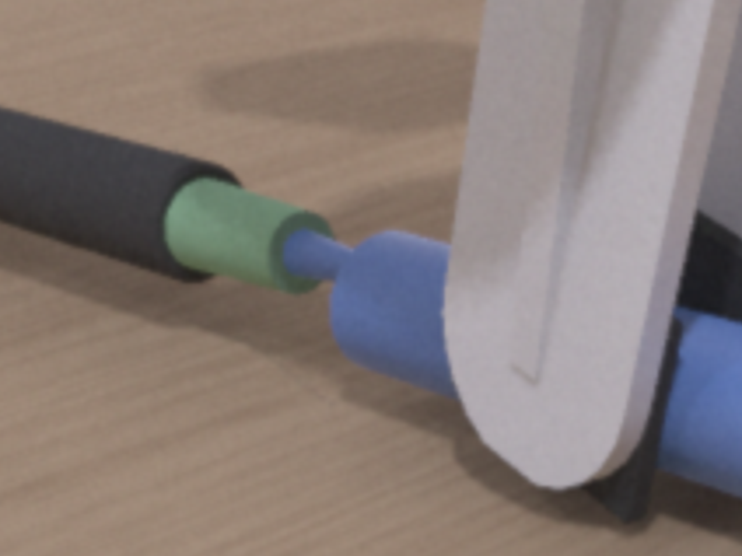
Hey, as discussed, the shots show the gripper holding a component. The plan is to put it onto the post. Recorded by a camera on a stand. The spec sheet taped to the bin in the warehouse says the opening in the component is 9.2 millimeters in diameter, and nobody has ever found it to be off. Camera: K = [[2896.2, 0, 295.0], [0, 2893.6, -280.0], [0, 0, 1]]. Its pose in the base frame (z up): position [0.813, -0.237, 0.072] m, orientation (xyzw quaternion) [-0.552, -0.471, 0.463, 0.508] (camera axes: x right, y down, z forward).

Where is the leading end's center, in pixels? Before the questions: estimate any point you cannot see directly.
(384, 300)
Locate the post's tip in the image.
(373, 273)
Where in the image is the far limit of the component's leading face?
(435, 315)
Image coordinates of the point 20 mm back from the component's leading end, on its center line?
(537, 347)
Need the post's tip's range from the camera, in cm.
25.3 cm
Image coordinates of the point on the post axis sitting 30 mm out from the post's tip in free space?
(608, 343)
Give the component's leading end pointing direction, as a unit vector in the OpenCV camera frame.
[-0.58, -0.02, 0.81]
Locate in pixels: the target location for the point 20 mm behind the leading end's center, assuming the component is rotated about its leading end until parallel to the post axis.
(537, 347)
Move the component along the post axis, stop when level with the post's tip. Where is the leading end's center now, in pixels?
(367, 295)
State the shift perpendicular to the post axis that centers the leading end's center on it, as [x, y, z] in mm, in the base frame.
[-0.3, 0.6, 1.7]
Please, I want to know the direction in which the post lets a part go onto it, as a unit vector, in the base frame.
[-0.88, -0.48, 0.00]
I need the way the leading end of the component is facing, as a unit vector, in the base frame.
[-0.88, -0.48, 0.00]
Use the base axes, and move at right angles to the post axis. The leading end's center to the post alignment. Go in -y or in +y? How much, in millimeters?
0.6 mm +y
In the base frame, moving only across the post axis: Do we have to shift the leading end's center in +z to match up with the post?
yes
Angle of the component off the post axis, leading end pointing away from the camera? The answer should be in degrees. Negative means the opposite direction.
0
